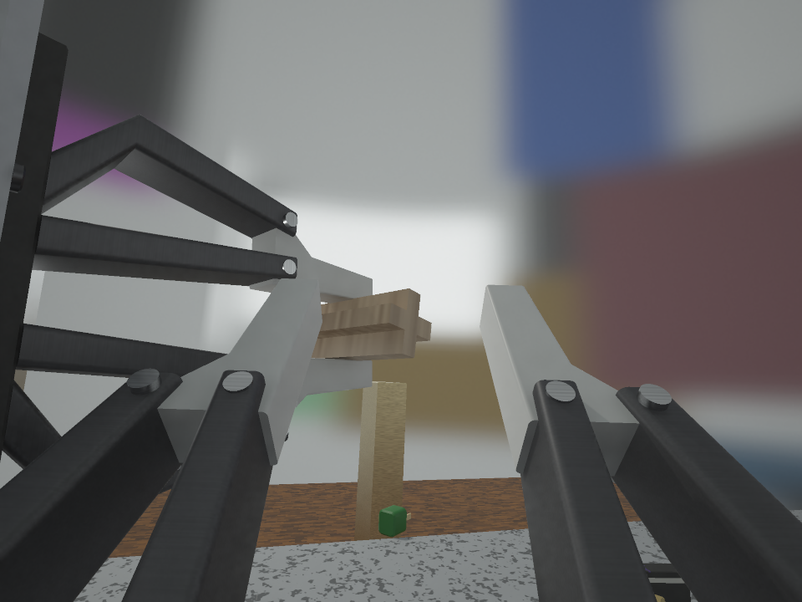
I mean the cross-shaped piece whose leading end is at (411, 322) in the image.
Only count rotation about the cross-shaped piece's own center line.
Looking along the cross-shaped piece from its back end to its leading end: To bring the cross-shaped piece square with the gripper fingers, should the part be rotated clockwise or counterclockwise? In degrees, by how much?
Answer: Clockwise, 10.7°
